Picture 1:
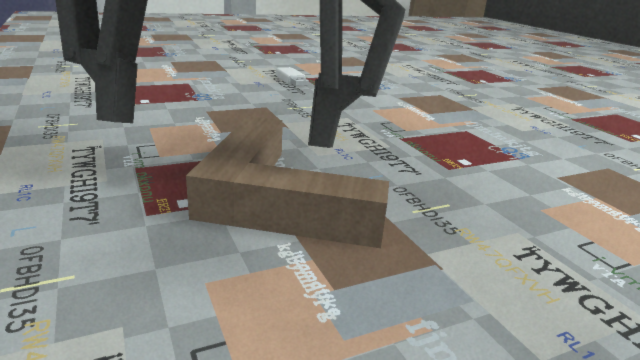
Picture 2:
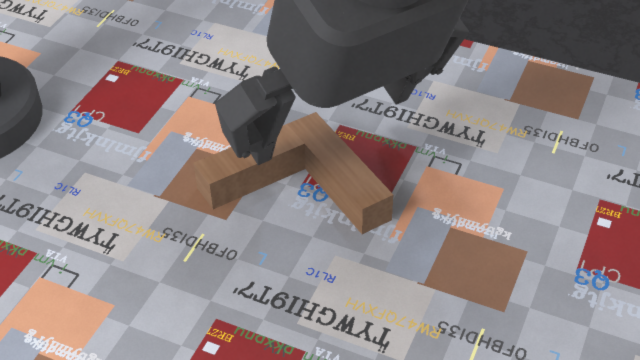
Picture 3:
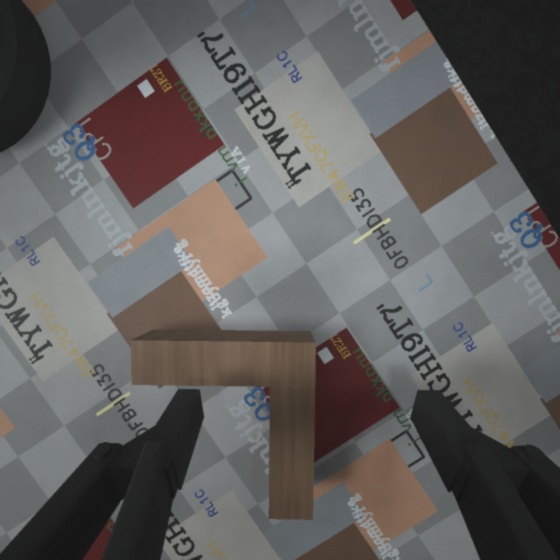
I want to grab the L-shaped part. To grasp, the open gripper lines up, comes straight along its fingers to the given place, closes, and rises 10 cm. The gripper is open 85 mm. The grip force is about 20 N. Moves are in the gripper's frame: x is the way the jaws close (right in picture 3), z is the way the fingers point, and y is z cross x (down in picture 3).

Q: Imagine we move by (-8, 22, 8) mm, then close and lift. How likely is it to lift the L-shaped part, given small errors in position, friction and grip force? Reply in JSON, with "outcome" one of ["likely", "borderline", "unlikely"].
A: {"outcome": "likely"}

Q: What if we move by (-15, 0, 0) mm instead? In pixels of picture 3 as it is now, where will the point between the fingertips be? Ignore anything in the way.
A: (270, 403)
